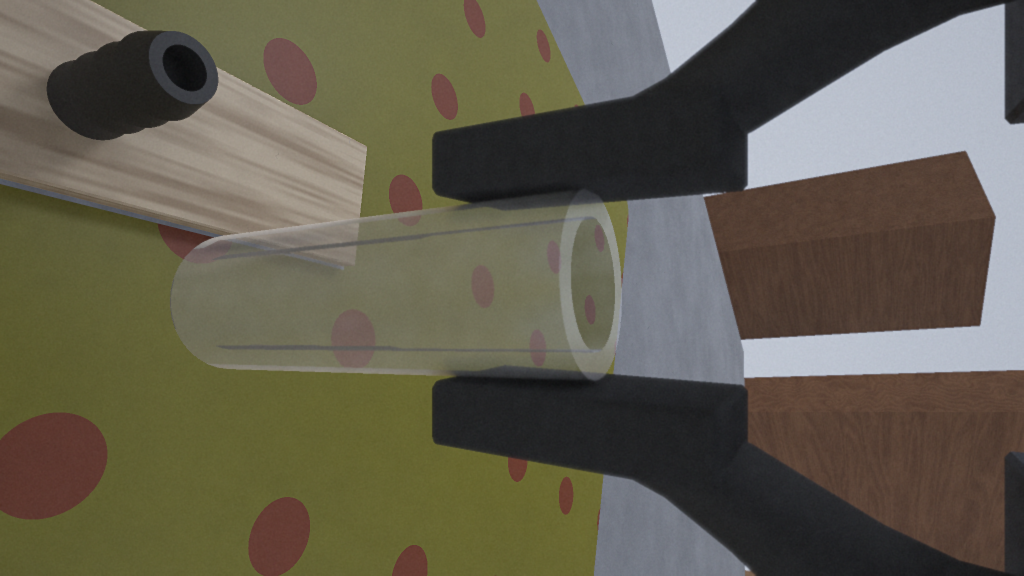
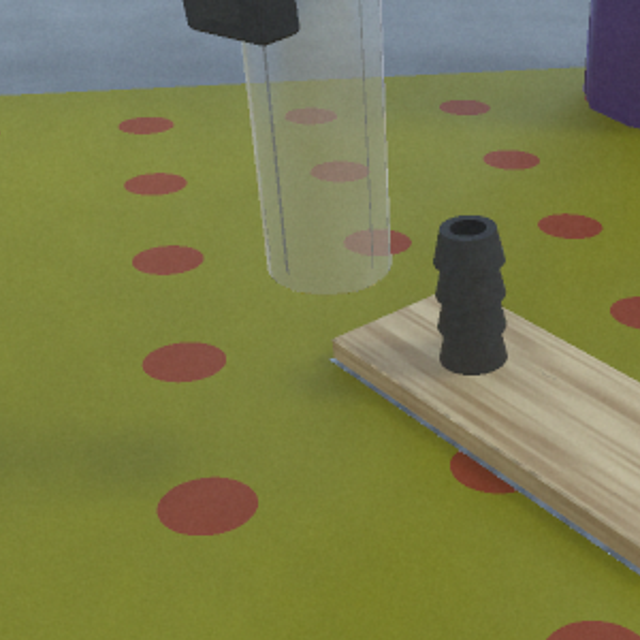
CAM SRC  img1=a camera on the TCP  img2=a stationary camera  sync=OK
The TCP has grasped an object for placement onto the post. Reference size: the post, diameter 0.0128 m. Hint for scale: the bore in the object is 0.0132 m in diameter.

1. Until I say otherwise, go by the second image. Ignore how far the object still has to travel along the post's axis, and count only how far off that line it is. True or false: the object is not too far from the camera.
True
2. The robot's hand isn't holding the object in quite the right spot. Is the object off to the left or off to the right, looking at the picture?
It's off to the left.
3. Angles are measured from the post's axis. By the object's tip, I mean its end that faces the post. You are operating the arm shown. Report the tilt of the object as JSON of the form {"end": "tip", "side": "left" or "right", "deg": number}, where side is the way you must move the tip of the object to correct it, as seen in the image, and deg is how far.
{"end": "tip", "side": "right", "deg": 3}
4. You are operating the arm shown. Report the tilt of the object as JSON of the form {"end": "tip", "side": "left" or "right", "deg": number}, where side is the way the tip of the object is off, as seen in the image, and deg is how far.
{"end": "tip", "side": "left", "deg": 3}
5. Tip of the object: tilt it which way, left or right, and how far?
3° to the right
